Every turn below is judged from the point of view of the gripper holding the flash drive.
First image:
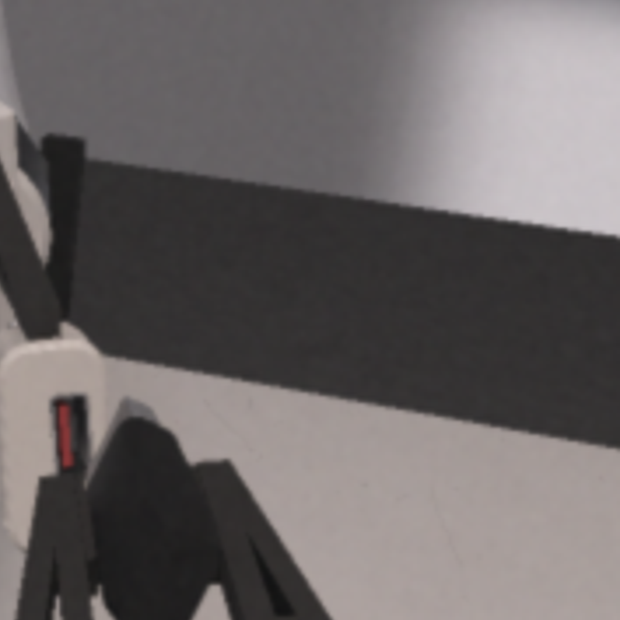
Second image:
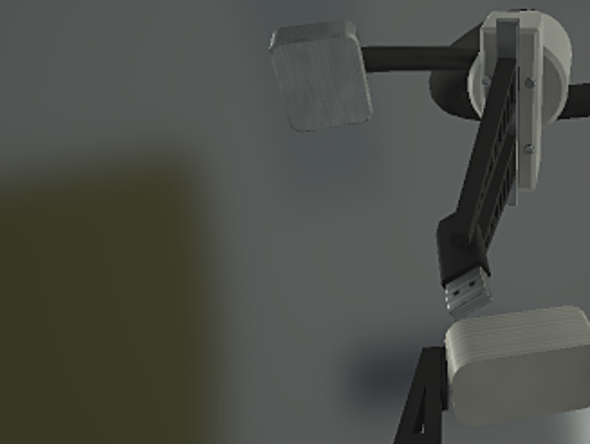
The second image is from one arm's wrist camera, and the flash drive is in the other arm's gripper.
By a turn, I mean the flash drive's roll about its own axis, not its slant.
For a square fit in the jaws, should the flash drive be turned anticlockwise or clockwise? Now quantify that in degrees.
29.7° anticlockwise
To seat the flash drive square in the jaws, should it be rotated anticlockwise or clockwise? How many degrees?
29.7° anticlockwise
